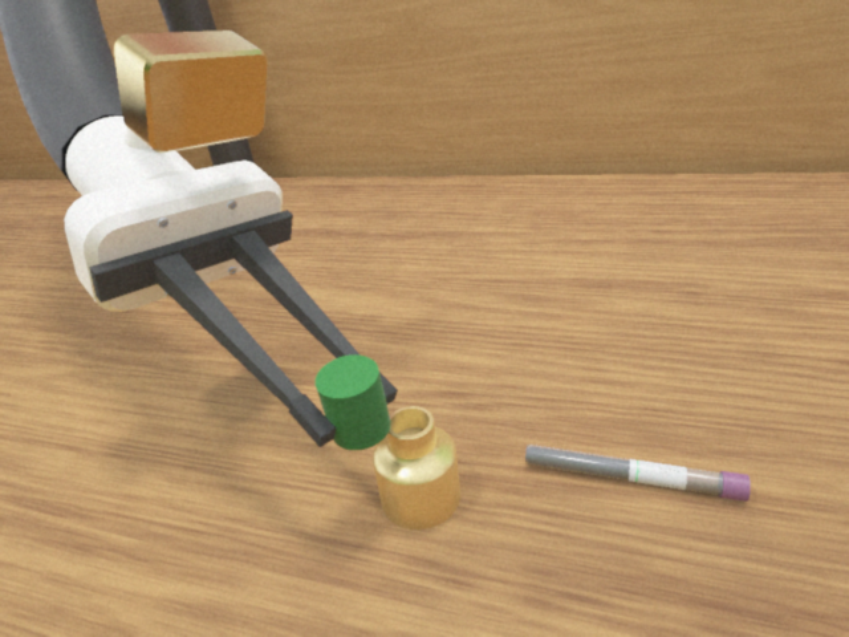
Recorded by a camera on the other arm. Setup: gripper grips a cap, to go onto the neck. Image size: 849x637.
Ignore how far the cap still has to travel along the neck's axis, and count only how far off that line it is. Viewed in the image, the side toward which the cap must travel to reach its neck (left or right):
Right
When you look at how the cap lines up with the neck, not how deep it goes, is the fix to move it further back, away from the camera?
Yes
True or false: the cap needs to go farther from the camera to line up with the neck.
True
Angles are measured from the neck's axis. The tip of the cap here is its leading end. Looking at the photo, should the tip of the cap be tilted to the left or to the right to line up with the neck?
To the left.
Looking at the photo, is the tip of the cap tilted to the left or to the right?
To the right.
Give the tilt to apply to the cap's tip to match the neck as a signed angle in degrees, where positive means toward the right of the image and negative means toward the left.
-2°
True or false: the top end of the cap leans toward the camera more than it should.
True
